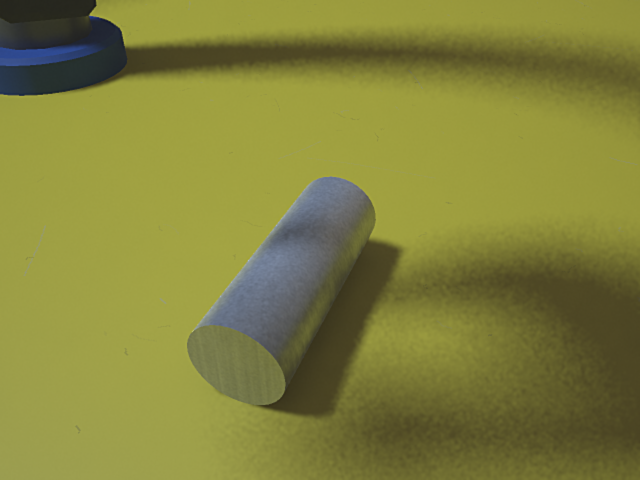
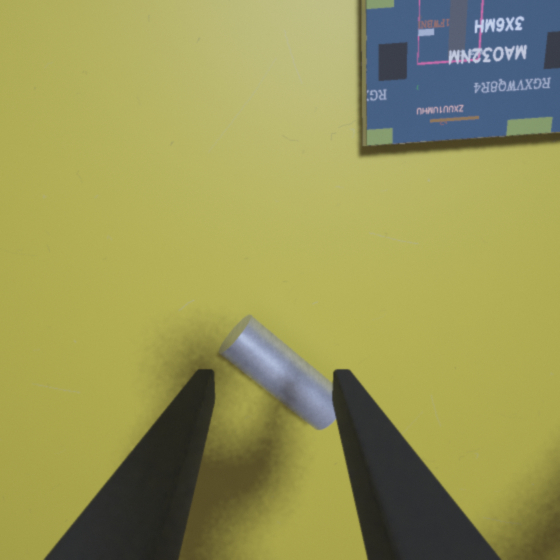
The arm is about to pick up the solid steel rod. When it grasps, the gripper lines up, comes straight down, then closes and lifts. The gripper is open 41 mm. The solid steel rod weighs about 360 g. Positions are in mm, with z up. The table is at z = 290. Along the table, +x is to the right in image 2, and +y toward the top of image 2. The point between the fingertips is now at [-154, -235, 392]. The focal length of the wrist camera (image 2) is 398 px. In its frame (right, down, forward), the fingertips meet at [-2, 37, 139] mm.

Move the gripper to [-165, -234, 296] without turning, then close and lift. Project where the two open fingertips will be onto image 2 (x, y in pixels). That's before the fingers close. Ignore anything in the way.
[219, 294] and [290, 294]

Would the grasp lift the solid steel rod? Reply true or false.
false

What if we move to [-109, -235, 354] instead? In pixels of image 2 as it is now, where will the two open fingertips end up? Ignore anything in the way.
[329, 337] and [421, 337]

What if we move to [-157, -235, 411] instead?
[196, 418] and [332, 418]
